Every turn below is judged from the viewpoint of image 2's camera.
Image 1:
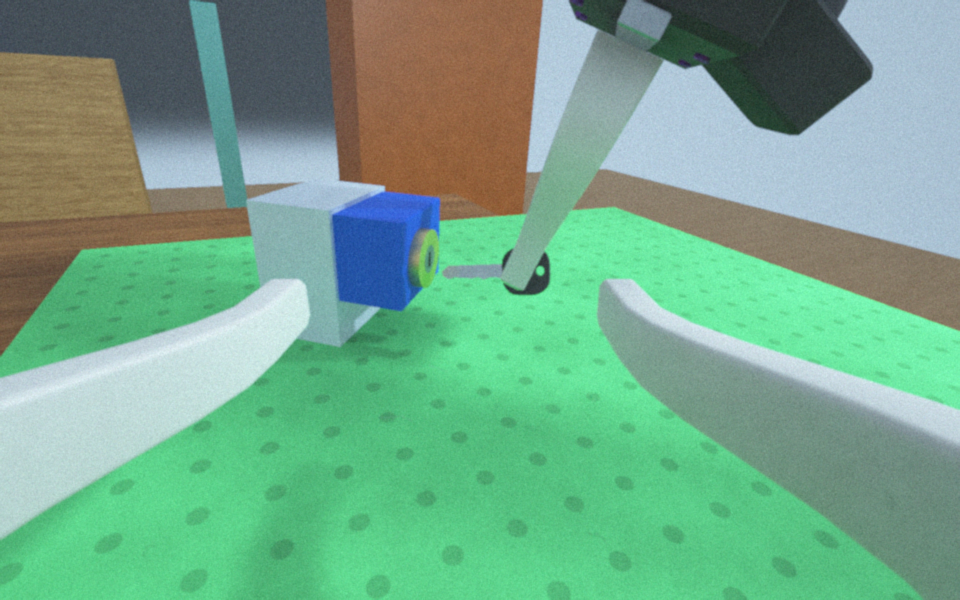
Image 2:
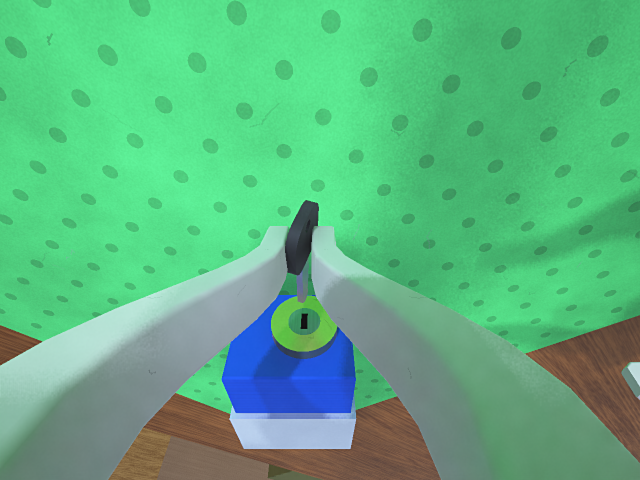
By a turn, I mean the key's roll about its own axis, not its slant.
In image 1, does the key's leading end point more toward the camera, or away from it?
away
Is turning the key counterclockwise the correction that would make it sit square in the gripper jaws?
yes
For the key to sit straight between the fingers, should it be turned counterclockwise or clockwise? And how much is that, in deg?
counterclockwise, 18.2 deg
